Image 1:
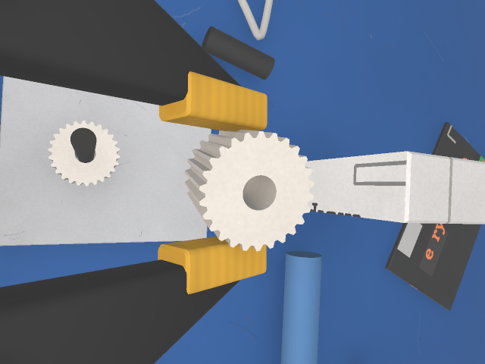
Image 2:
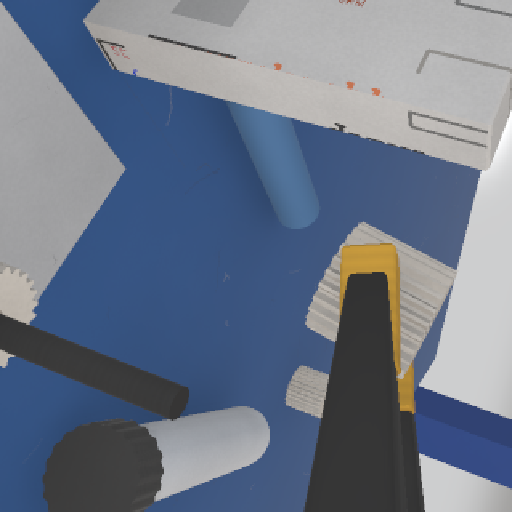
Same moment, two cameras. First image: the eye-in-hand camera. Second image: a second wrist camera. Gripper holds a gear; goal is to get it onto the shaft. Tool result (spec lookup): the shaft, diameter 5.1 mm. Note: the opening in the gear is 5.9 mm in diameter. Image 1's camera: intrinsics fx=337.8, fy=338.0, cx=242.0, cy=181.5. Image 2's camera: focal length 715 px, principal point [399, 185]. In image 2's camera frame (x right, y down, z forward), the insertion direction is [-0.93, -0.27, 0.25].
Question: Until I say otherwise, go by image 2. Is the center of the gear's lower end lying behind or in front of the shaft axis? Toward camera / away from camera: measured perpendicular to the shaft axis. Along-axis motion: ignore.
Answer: behind
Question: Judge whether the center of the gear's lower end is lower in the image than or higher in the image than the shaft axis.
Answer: higher
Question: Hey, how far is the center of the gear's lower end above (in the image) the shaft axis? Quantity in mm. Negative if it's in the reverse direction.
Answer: 27
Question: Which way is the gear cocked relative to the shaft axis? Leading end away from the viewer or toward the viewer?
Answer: toward
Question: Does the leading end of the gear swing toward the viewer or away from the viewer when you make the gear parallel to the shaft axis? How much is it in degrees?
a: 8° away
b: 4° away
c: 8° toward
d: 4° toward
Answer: a
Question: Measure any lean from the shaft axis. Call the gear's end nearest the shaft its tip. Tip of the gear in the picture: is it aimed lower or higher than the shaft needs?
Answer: higher
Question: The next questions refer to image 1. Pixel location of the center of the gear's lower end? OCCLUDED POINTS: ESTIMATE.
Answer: [231, 176]
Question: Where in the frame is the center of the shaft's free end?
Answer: [83, 139]
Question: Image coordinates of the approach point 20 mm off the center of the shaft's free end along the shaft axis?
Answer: [81, 124]
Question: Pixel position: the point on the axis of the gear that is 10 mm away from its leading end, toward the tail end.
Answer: [245, 184]
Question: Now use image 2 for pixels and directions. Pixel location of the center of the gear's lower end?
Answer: [336, 274]
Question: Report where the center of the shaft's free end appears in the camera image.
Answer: [179, 403]
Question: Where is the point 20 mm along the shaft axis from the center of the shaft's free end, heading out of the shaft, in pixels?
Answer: [299, 452]
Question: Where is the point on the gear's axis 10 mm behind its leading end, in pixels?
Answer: [387, 301]
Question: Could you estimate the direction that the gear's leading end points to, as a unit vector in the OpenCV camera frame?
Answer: [-0.88, -0.45, 0.15]
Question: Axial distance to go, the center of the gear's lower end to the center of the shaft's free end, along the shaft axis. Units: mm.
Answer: 12 mm
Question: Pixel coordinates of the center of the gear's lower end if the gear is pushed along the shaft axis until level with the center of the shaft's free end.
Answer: [275, 254]
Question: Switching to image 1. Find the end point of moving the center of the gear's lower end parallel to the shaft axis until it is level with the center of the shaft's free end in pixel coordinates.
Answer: [213, 177]
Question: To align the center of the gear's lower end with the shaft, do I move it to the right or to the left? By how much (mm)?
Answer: 29 mm left
